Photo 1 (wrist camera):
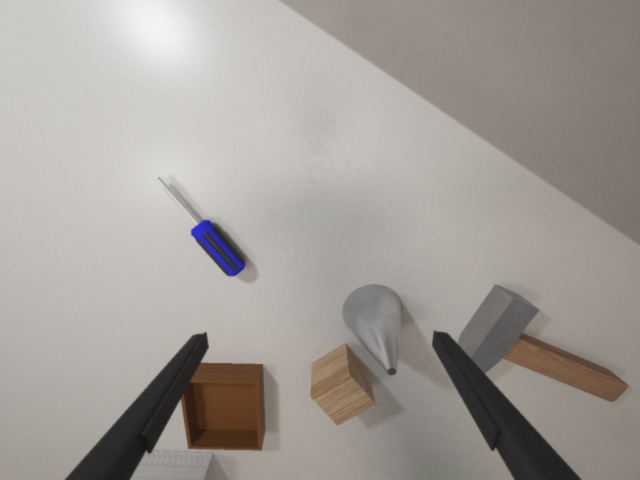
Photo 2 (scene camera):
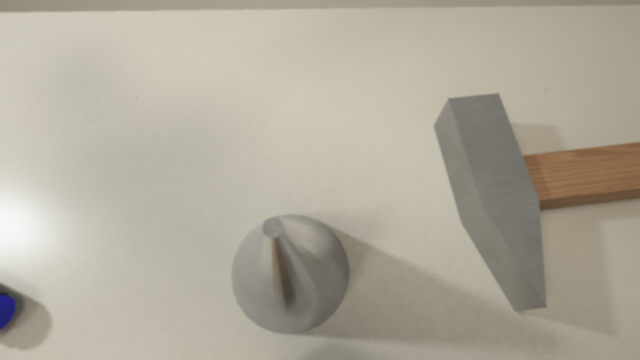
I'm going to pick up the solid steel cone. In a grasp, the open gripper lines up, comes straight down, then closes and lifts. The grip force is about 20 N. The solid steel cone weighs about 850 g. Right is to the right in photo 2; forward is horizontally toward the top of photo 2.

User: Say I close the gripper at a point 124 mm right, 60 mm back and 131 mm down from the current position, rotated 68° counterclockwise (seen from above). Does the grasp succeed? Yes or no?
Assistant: No
